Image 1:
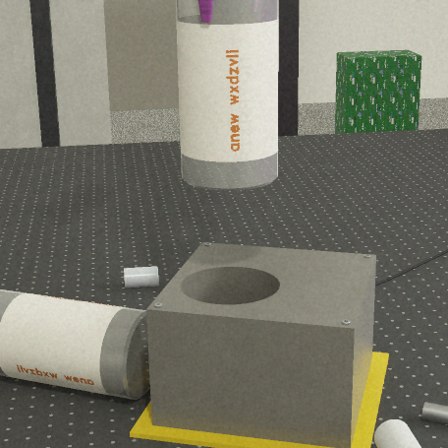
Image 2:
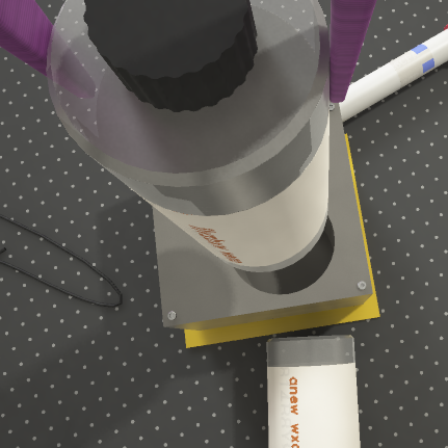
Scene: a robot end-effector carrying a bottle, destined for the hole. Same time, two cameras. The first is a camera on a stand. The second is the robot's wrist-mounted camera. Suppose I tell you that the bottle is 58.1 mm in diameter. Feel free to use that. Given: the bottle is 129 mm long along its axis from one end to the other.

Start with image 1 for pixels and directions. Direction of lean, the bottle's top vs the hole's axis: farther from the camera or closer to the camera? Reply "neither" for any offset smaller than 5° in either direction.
neither
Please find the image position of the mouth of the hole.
(230, 284)
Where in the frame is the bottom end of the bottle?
(229, 178)
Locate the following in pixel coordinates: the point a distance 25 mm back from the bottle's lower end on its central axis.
(229, 137)
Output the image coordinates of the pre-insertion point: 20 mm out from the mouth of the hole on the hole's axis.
(229, 254)
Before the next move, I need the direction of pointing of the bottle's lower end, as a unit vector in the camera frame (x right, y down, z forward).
[0.01, 0.94, 0.33]
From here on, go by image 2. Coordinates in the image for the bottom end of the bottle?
(262, 207)
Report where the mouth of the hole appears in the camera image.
(281, 240)
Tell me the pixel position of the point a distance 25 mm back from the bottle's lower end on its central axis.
(253, 190)
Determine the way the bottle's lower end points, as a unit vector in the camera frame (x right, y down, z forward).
[0.01, 0.19, 0.98]
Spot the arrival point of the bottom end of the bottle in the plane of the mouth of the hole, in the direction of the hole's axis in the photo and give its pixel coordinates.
(277, 240)
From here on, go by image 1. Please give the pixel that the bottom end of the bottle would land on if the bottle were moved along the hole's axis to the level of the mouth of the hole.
(231, 283)
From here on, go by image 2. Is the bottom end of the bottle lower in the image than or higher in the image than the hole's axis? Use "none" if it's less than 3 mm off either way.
none
